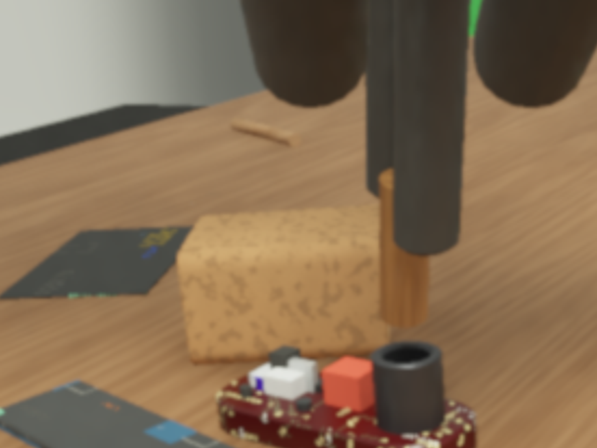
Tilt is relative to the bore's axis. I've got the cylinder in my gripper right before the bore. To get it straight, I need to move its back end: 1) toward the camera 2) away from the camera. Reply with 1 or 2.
2
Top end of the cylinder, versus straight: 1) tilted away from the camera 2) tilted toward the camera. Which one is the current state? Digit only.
2
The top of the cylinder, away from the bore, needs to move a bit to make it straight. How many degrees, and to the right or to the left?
4° to the left
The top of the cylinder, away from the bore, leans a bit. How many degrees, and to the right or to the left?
4° to the right
